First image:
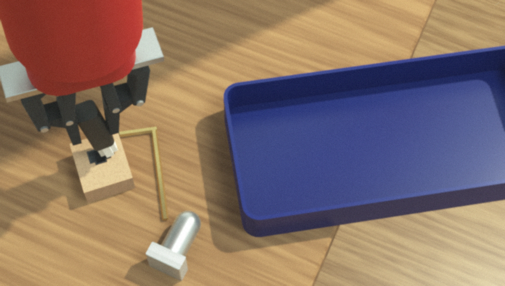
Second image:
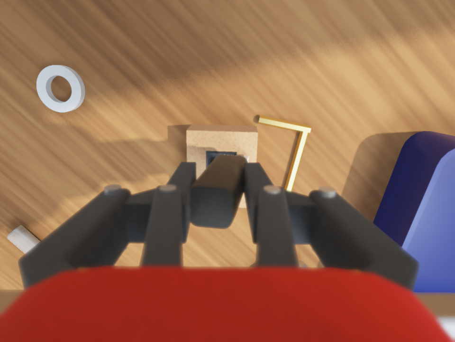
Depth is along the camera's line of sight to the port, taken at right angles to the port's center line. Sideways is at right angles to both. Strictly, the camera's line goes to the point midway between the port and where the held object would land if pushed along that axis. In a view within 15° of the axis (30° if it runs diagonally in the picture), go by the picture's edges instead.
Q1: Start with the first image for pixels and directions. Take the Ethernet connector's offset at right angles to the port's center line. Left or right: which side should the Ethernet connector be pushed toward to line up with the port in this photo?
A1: left

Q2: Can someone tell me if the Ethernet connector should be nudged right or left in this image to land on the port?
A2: It should be nudged left.

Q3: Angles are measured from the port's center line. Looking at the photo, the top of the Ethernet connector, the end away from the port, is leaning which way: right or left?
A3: left
